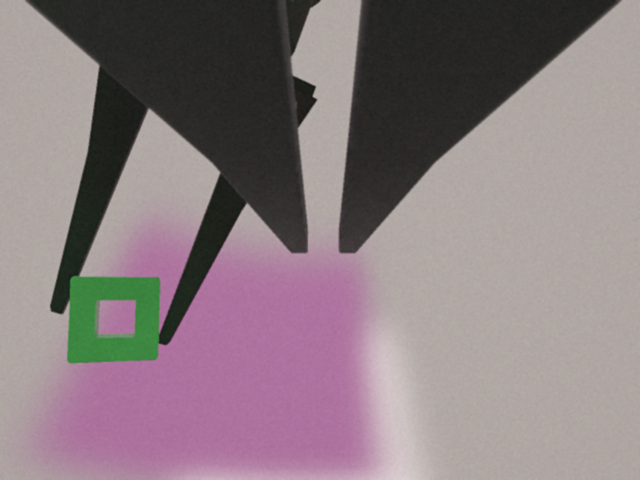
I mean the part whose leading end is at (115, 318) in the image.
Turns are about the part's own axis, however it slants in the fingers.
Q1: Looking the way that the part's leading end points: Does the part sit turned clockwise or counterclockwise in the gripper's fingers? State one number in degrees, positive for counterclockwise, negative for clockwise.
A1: -18

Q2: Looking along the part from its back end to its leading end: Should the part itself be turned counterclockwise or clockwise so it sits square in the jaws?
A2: counterclockwise

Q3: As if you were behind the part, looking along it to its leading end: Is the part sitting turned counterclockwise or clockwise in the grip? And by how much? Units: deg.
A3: 18° clockwise

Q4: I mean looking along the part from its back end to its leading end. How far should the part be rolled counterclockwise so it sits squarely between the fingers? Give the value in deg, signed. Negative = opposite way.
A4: +18
